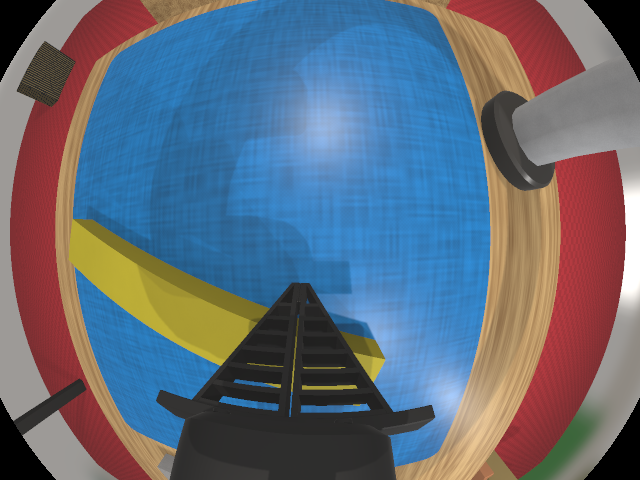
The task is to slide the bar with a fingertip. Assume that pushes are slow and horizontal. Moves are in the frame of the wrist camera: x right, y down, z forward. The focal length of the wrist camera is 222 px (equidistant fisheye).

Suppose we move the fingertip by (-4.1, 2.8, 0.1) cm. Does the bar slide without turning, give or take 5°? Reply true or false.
false

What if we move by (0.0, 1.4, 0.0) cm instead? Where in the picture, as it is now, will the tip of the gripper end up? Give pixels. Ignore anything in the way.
(301, 312)
